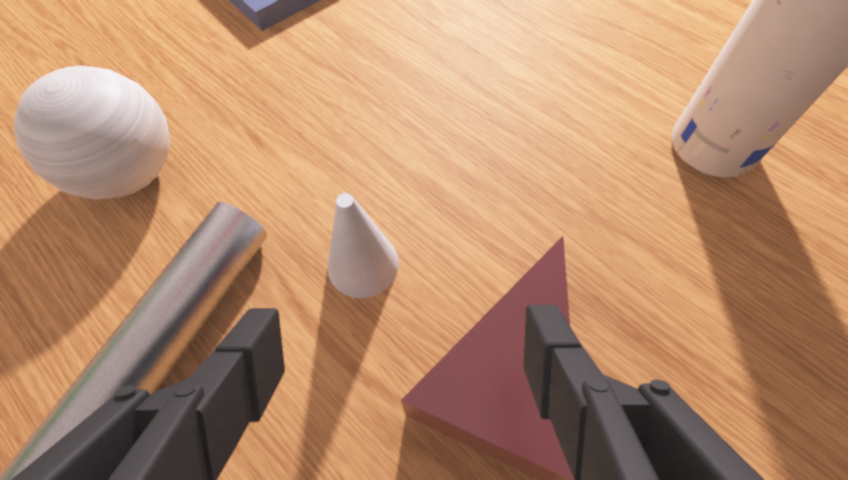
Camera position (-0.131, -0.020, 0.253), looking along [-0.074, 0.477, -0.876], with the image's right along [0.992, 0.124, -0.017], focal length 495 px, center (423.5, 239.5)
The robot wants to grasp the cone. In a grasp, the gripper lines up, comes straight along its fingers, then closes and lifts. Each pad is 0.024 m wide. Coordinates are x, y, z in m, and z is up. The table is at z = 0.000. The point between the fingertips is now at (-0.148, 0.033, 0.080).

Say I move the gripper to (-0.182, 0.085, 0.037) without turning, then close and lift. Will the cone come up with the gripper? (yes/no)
no
